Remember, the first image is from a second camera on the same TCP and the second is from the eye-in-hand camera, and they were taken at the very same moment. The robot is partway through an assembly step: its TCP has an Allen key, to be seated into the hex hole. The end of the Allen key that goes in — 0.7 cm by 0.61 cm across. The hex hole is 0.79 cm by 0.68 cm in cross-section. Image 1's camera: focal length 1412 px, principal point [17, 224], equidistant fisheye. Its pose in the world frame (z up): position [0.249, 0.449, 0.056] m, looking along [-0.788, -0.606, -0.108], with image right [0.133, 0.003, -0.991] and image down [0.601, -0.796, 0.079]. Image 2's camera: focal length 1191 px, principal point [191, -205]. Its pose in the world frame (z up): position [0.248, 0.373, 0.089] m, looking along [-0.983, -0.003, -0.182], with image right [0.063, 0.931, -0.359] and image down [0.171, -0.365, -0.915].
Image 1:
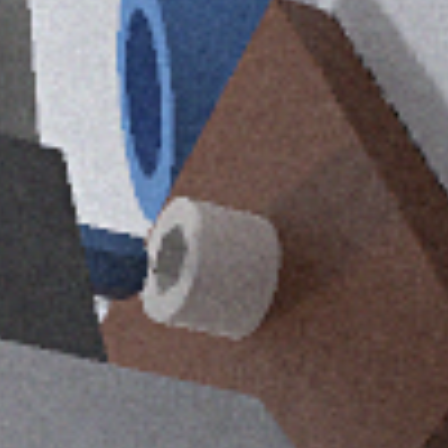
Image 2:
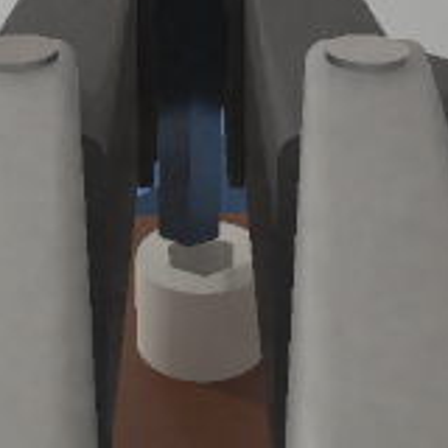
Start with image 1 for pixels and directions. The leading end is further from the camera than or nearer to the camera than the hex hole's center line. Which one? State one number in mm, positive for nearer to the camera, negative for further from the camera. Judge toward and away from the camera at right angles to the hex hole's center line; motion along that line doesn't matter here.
0.2
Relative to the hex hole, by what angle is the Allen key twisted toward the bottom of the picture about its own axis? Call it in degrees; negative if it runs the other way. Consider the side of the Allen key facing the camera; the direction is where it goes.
4
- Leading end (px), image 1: [137, 269]
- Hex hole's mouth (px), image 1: [169, 259]
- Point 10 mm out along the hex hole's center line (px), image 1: [83, 238]
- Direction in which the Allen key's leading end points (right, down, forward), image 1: [0.92, 0.19, 0.35]
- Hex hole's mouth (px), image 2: [202, 255]
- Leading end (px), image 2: [189, 230]
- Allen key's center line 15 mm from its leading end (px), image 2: [190, 91]
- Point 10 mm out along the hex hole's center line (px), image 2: [203, 163]
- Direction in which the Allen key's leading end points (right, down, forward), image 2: [-0.01, 0.98, 0.21]
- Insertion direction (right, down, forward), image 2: [0.00, 0.99, 0.17]
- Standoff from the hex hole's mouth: 3.5 mm
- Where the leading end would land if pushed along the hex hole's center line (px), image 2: [189, 262]
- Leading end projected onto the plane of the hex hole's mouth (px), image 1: [166, 276]
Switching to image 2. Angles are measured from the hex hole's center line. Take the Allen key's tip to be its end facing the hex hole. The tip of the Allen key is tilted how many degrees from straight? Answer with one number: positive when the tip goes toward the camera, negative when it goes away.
-2°
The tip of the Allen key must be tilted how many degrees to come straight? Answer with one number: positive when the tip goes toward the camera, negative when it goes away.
+2°
